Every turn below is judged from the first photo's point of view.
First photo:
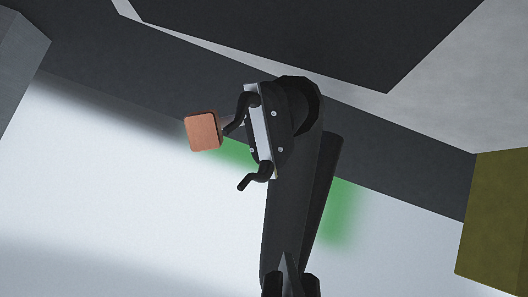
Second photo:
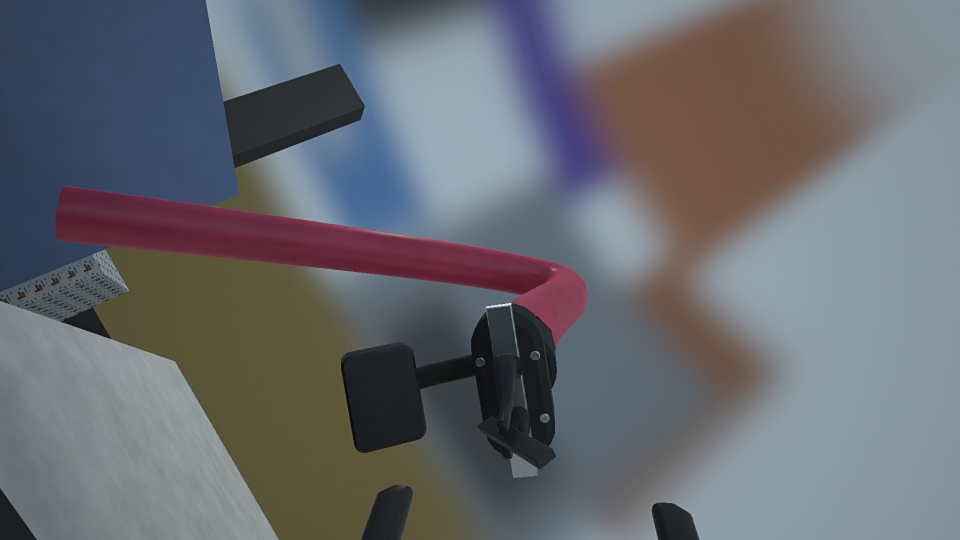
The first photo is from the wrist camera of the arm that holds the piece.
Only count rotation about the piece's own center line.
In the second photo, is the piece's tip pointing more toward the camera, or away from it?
toward
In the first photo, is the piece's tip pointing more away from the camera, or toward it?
away
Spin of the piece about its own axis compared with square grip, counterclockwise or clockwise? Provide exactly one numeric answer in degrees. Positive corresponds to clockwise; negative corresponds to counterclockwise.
16.5
